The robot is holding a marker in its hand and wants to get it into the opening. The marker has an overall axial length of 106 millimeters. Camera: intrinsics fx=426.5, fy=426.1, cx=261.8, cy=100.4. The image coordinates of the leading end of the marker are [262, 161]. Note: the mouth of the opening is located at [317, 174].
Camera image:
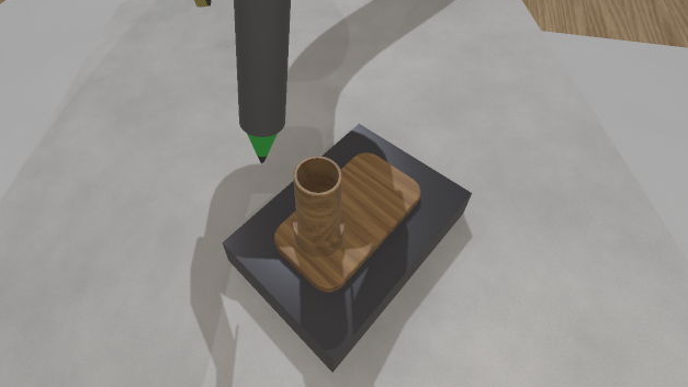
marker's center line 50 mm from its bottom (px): [262, 36]
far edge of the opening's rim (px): [315, 158]
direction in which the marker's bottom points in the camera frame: [0.00, 0.78, 0.63]
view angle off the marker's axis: 43°
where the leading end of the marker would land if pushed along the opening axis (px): [268, 201]
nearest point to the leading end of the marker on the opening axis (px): [316, 133]

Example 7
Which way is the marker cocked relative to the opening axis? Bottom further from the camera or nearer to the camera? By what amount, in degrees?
nearer, 5°

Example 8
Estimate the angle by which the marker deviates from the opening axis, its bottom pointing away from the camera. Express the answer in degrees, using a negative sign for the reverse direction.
-5

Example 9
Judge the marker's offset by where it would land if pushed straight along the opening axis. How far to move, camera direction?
11 mm away from the camera.

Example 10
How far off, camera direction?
11 mm too close to the camera.

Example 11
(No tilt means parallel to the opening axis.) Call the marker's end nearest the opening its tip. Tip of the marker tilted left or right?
Left
